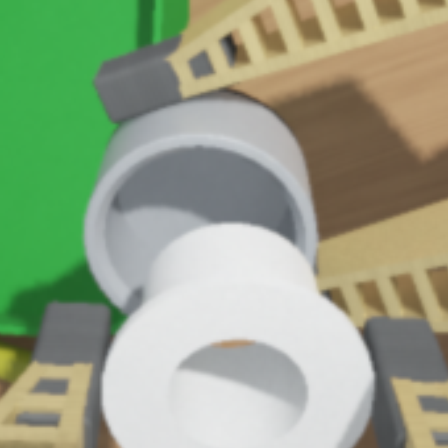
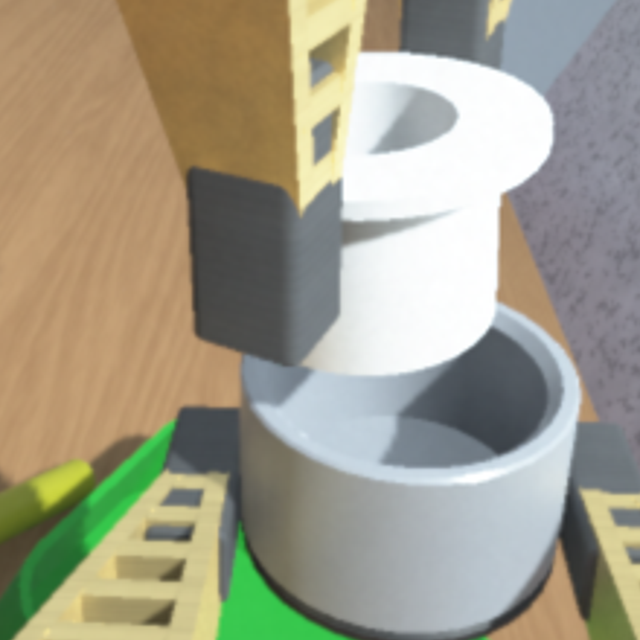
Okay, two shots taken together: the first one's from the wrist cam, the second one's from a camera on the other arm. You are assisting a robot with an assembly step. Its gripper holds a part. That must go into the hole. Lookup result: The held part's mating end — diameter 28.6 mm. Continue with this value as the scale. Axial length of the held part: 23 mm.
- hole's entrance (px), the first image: (199,242)
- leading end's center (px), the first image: (229,298)
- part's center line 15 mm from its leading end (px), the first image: (234,359)
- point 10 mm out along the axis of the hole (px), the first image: (197,273)
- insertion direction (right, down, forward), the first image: [0.07, -0.34, 0.94]
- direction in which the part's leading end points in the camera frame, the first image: [0.02, -0.39, 0.92]
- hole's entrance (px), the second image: (407,365)
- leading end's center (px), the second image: (367,298)
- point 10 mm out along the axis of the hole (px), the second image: (412,295)
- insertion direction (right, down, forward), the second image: [-0.01, 0.91, 0.42]
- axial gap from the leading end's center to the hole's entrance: 11 mm
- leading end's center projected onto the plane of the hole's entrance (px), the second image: (363,381)
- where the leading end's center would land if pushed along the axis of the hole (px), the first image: (229,261)

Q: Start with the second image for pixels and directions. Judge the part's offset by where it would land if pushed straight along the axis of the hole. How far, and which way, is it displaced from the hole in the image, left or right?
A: 5 mm left

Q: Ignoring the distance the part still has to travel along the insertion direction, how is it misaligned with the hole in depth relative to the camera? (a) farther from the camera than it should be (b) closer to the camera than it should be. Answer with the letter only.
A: b

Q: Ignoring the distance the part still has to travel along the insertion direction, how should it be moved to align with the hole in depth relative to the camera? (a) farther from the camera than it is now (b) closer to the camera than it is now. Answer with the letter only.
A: a

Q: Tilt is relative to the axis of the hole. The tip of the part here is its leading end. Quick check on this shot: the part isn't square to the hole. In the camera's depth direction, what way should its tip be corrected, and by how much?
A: Toward the camera, 1.7°

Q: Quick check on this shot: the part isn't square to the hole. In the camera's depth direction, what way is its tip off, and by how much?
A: Away from the camera, 1.7°

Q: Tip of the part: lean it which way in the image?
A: Left

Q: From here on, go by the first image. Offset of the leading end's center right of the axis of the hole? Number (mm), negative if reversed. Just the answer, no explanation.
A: 5
